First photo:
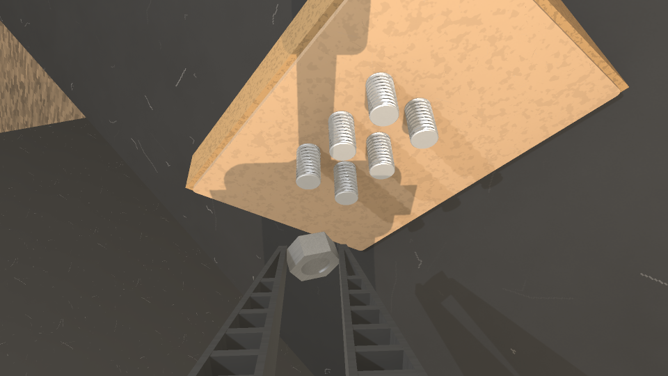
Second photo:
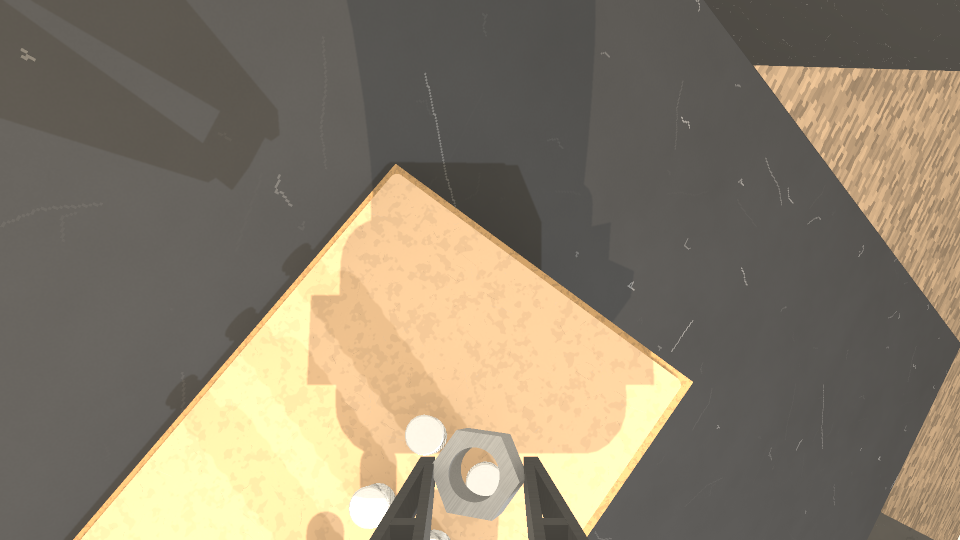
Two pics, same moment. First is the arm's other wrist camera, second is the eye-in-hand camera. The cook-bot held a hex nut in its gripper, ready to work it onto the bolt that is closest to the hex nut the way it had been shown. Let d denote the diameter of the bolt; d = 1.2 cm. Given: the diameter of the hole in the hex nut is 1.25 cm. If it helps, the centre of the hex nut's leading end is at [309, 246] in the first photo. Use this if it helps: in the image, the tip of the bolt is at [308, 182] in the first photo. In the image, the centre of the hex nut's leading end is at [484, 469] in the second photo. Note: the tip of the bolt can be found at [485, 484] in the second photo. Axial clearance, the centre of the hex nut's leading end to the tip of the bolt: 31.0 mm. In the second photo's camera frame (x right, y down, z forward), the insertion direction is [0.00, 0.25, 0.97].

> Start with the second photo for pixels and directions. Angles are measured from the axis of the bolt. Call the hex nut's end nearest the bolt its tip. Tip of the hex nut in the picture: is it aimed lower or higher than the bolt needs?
higher

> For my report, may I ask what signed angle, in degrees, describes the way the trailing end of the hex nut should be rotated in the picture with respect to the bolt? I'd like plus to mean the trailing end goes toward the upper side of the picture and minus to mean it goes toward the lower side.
+4°

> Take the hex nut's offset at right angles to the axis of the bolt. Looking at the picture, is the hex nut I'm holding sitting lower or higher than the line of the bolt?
higher

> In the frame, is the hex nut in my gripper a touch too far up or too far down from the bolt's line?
up

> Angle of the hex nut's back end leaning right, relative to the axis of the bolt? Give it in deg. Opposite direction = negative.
-15

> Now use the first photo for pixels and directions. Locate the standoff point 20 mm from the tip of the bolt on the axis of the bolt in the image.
[308, 218]

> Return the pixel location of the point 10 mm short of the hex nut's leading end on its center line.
[315, 266]

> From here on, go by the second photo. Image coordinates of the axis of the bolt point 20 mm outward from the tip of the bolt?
[486, 488]

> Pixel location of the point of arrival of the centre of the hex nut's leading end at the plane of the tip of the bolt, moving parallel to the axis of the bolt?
[484, 466]

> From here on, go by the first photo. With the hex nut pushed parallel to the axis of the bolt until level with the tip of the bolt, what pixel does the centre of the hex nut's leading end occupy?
[309, 189]

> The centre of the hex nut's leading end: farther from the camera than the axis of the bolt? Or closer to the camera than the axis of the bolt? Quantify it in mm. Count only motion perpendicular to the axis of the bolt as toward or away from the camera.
farther, 5.0 mm

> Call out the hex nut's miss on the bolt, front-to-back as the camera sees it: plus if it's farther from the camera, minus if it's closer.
+5.0 mm
